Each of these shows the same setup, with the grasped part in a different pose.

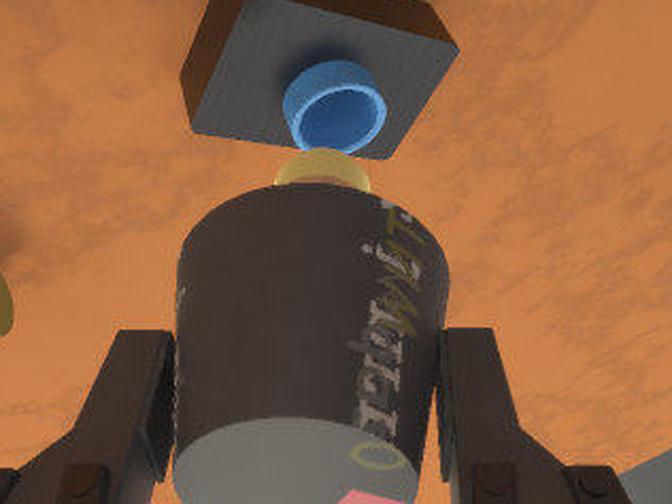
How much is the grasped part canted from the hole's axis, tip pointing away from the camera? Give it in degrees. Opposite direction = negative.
+14
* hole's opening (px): (340, 122)
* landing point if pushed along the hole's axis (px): (294, 99)
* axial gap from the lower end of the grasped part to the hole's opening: 30.6 mm

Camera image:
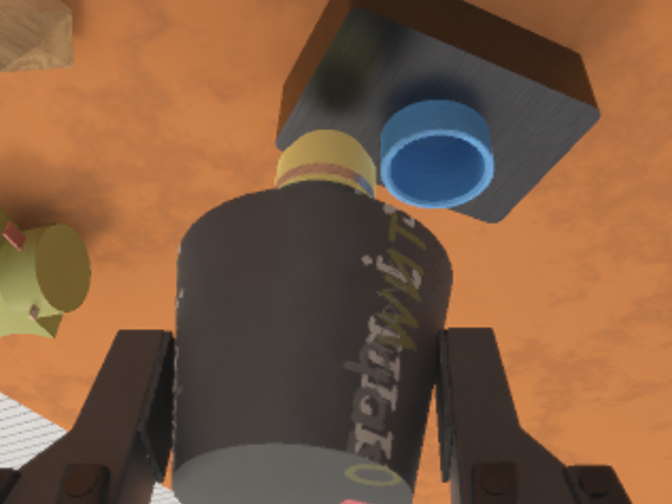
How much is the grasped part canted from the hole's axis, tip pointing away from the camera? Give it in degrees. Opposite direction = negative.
0
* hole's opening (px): (437, 172)
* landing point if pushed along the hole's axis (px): (328, 152)
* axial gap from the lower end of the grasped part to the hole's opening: 1.6 mm

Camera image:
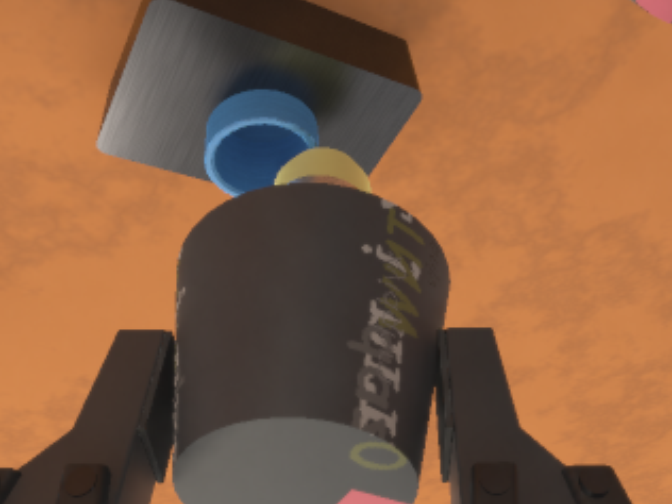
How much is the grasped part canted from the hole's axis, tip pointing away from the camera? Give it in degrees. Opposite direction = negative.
+5
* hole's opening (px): (263, 162)
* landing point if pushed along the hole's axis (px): (322, 165)
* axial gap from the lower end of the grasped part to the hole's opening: 4.3 mm
